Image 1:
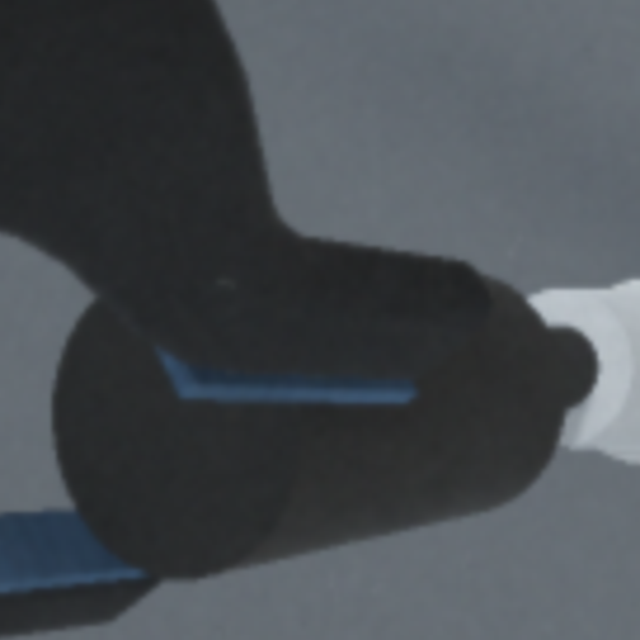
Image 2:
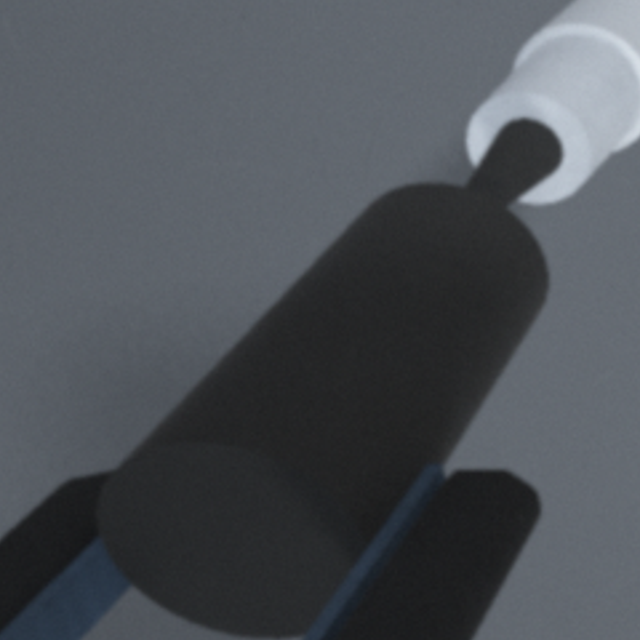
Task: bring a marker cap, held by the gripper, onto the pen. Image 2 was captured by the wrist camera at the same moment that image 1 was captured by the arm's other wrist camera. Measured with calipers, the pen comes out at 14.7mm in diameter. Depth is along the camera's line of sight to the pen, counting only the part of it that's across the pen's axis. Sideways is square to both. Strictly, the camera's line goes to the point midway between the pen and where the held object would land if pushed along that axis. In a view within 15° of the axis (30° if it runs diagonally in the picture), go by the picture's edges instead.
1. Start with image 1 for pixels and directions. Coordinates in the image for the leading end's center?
(455,392)

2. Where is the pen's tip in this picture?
(495,364)

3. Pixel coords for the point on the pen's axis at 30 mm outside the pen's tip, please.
(273,354)

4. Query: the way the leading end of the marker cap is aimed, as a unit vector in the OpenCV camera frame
[0.59, -0.07, 0.81]

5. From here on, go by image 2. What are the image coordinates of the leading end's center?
(452,264)

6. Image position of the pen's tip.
(486,194)

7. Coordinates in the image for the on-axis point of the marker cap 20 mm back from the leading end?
(344,403)

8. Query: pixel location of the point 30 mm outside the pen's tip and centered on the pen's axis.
(328,365)

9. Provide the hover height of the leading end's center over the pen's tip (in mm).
9

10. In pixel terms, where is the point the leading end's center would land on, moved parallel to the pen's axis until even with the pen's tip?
(492,219)

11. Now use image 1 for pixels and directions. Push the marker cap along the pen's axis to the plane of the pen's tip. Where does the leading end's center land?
(514,393)

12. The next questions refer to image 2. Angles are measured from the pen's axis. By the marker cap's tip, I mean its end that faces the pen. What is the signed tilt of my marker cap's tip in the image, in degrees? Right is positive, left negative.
-2°

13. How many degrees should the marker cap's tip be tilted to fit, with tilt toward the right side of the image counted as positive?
2°

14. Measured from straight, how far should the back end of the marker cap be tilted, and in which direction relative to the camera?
3°, toward the camera

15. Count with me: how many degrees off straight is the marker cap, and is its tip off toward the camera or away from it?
3 degrees, toward the camera.

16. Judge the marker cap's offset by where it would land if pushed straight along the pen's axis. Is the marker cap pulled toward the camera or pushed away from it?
pushed

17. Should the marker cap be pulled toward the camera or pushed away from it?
pulled

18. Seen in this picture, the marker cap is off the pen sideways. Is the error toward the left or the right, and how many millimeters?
Toward the right, 2 mm

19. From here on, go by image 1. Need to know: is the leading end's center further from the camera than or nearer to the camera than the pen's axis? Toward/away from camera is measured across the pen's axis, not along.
Nearer
